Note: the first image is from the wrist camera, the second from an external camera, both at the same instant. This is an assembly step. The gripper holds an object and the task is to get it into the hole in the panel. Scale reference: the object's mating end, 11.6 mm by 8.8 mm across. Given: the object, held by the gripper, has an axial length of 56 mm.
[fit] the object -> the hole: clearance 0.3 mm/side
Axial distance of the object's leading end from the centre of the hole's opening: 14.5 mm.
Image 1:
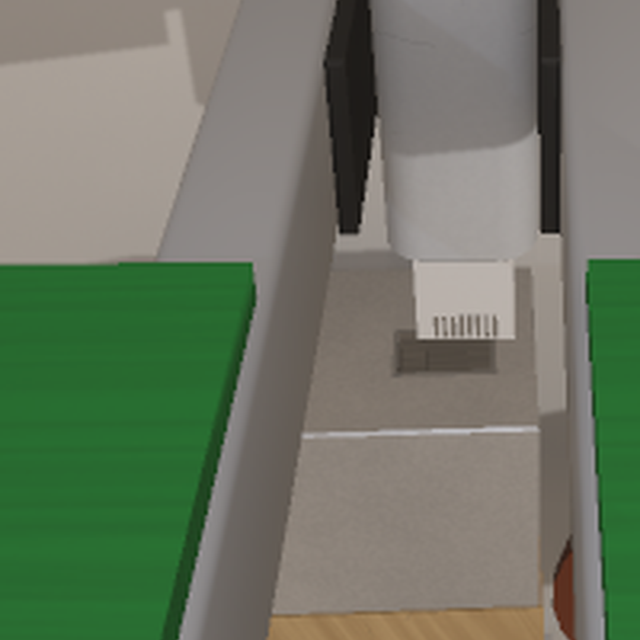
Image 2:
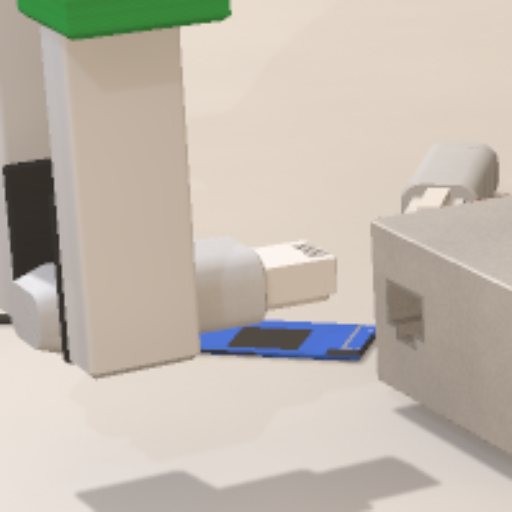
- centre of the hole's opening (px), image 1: (444, 351)
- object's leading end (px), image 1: (467, 320)
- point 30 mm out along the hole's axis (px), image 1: (436, 171)
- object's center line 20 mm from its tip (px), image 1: (462, 193)
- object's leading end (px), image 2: (322, 266)
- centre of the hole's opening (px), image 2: (405, 310)
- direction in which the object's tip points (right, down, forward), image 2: [0.82, -0.23, 0.52]
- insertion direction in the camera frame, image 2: [0.82, -0.24, 0.51]
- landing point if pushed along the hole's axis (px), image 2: (393, 253)
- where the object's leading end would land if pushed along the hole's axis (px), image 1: (470, 405)

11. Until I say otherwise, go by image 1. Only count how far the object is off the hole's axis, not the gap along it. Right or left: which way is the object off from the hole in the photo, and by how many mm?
Right, 3.0 mm

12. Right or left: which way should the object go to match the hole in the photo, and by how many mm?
Left, 3.0 mm

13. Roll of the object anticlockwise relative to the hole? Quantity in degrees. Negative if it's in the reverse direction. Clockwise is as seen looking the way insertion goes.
-2

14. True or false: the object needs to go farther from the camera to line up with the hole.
True

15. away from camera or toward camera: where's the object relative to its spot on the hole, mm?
toward camera, 9.9 mm
